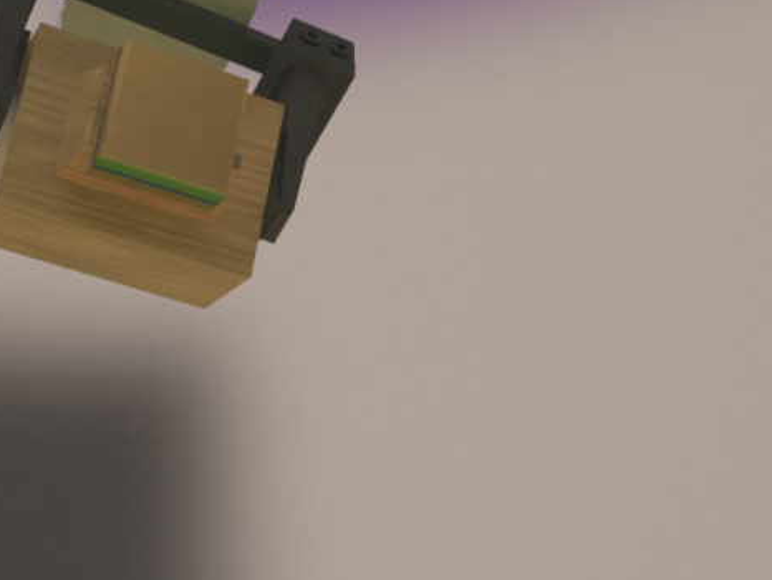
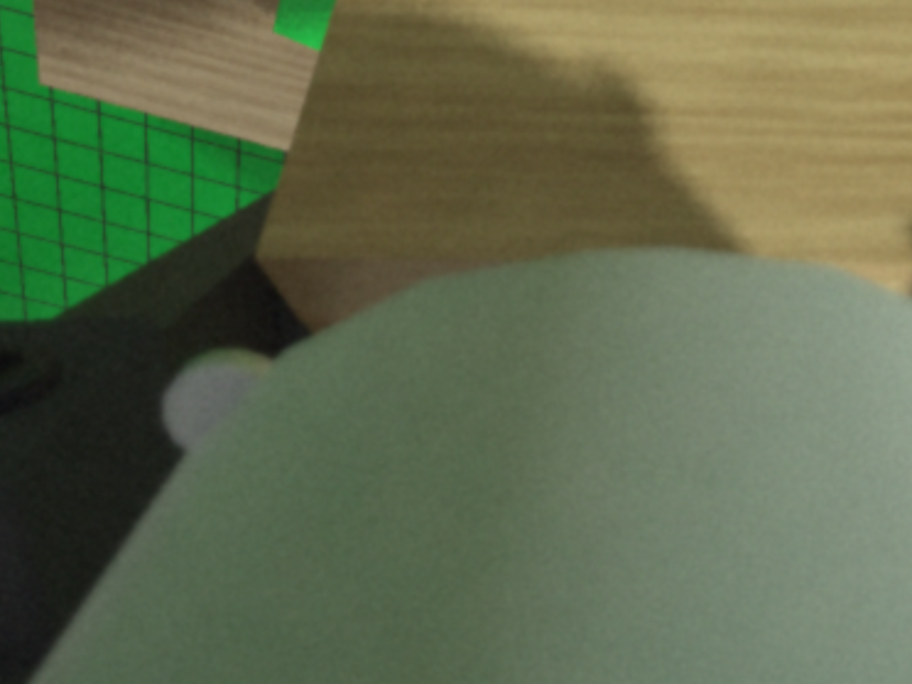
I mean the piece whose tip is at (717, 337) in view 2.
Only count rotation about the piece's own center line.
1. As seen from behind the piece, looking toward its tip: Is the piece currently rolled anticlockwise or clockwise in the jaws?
clockwise
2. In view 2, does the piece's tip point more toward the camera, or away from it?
away
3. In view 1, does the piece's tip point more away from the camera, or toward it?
toward
